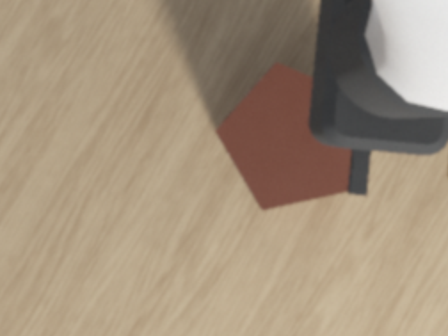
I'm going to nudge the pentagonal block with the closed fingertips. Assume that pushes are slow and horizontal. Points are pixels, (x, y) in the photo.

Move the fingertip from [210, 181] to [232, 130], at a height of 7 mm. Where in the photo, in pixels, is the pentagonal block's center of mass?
[290, 138]

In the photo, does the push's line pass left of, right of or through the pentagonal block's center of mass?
Left of it

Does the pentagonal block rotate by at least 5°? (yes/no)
yes
